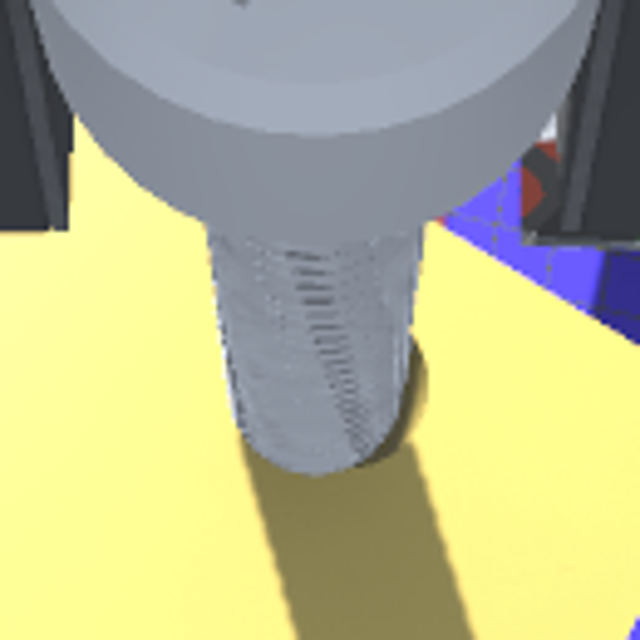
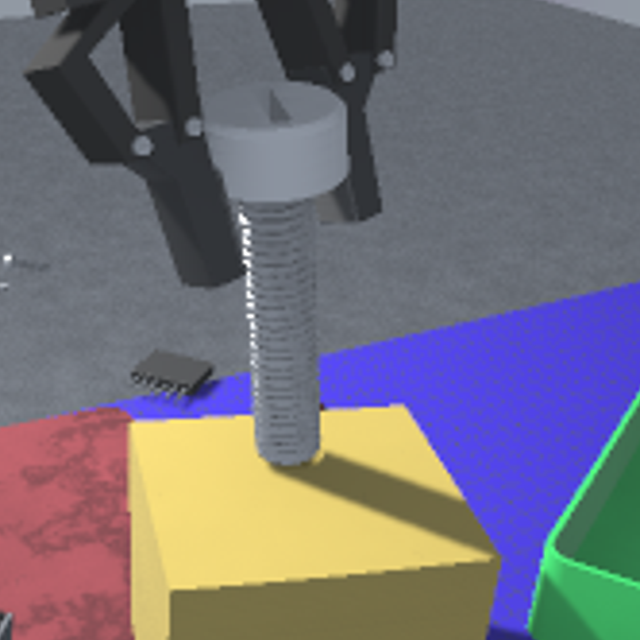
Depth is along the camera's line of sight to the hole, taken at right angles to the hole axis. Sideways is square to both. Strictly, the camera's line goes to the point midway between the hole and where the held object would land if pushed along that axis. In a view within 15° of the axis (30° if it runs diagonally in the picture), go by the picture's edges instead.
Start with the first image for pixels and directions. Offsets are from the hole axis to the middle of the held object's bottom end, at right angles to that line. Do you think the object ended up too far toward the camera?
Yes
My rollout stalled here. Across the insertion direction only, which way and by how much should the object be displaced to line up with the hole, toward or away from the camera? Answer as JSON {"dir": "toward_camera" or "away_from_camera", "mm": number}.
{"dir": "away_from_camera", "mm": 4.3}
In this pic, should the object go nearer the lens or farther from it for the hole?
Farther
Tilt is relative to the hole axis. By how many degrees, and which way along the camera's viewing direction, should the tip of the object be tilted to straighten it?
5° toward the camera
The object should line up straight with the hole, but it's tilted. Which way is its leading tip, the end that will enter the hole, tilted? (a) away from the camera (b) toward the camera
a
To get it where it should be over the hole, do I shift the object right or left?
right
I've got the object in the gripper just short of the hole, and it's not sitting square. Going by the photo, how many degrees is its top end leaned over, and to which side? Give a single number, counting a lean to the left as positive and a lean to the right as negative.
8°
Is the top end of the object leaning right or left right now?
Left
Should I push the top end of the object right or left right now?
Right
